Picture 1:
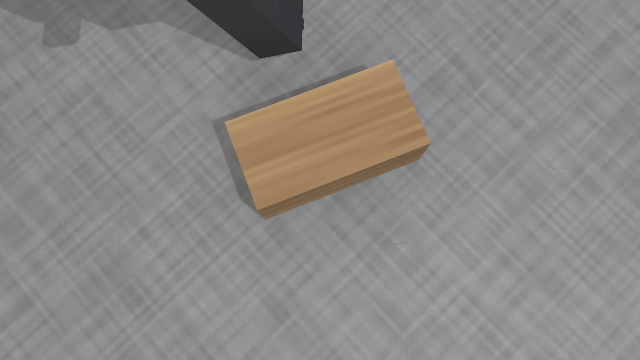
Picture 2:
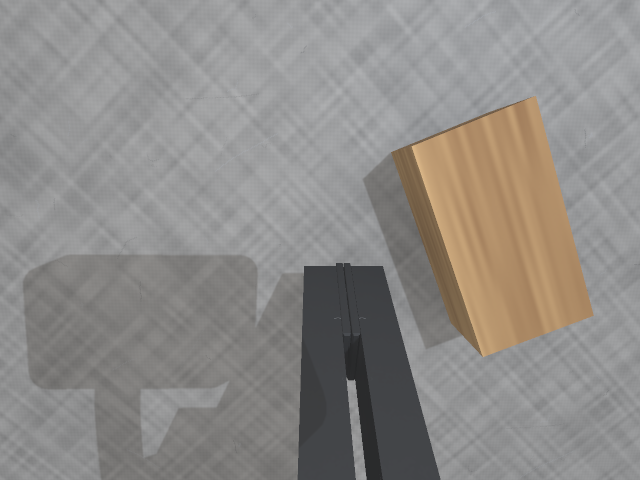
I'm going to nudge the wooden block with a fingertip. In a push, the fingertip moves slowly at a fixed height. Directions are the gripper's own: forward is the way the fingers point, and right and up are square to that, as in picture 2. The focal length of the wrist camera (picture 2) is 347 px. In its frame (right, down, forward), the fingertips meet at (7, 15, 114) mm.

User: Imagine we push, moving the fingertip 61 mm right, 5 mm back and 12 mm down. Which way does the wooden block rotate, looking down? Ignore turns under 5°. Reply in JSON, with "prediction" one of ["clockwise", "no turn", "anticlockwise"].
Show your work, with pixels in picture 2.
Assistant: The push goes from (341, 285) to (519, 322).
In picture 2, it goes mostly right.
The center of mass is at (486, 228).
The push's line passes below the center of mass.
Pushing right, below the center of mass, turns it counterclockwise.
Answer: {"prediction": "anticlockwise"}

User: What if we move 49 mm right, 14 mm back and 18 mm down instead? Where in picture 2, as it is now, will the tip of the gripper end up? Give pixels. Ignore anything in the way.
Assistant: (492, 357)

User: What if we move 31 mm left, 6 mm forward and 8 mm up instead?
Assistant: (247, 254)

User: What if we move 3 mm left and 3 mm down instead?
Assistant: (333, 292)
